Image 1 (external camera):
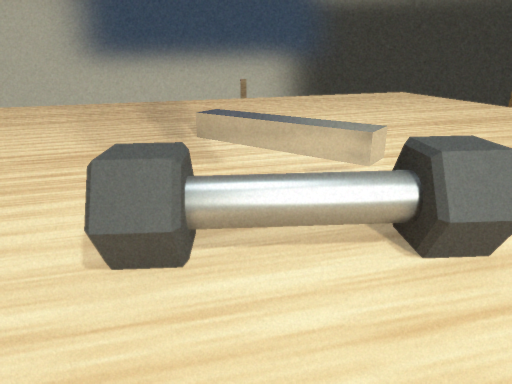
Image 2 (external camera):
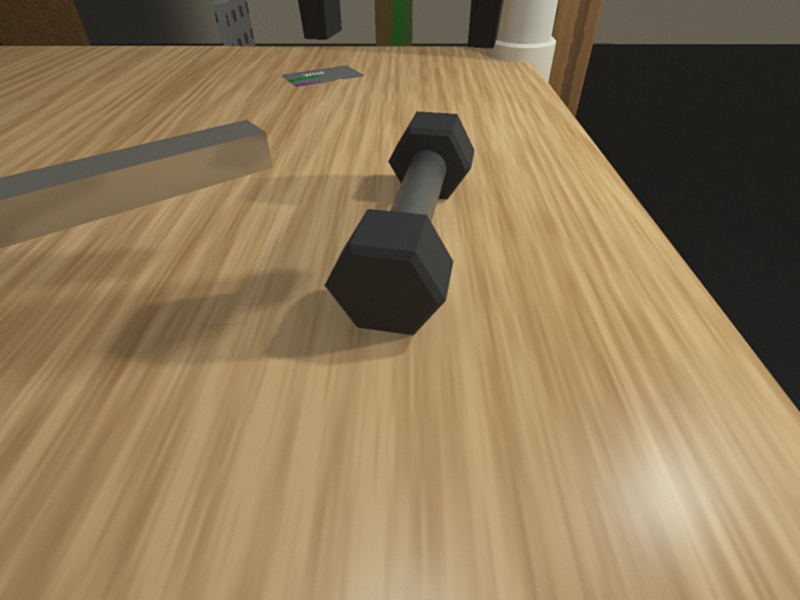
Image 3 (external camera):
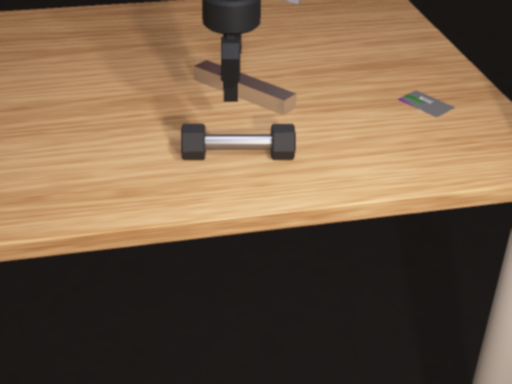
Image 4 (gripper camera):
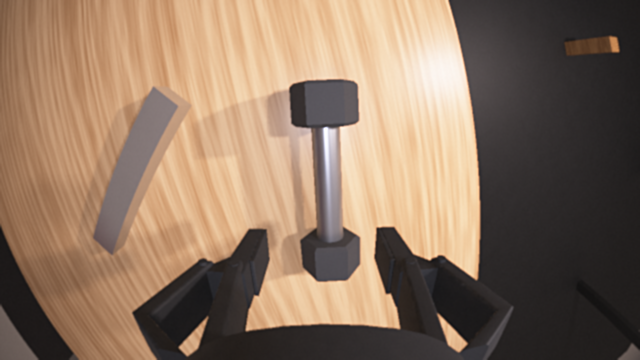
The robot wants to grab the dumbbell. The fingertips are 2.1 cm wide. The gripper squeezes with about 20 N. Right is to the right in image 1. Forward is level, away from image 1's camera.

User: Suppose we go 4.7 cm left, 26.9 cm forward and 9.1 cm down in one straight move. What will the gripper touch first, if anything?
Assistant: The solid steel bar
